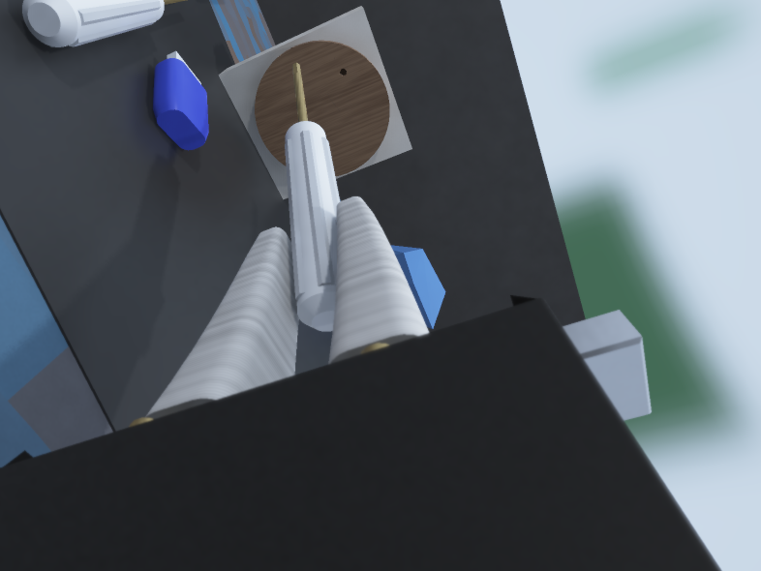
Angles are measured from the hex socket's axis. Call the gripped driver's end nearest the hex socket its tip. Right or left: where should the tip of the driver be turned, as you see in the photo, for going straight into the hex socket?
right
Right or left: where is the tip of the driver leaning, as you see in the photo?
left
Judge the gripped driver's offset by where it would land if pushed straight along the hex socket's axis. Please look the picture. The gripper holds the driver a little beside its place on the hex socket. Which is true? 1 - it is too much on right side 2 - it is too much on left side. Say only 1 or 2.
2
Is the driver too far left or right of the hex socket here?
left
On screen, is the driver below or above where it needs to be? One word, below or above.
above
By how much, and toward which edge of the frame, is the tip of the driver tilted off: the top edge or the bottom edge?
15° toward the top edge
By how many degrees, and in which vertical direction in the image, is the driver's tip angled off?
15° up
